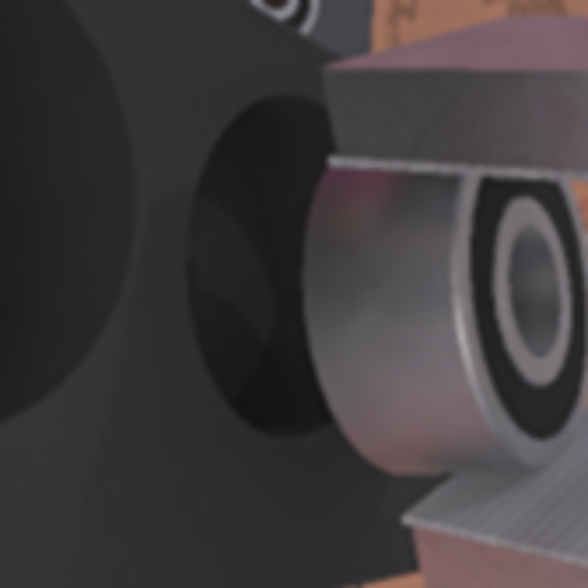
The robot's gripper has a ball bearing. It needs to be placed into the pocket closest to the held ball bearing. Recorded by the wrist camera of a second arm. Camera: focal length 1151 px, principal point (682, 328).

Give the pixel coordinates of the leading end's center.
(403, 303)
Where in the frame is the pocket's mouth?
(301, 267)
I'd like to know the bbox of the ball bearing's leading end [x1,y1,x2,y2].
[304, 134, 478, 473]
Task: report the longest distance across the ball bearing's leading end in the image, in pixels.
342
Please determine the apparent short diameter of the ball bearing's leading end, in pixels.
171
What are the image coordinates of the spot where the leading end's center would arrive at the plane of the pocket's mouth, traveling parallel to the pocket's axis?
(308, 301)
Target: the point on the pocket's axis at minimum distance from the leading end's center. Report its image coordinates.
(396, 268)
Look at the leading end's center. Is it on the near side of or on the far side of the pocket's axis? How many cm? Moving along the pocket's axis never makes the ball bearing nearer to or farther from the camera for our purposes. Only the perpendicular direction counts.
0.11 cm to the far side
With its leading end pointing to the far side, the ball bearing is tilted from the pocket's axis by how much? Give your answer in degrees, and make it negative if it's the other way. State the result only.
0
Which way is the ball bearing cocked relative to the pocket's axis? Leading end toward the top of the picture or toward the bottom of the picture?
down
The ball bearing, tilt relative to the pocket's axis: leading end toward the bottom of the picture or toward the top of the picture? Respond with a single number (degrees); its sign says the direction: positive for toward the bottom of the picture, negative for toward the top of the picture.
6
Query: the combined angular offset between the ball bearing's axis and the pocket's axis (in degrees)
6
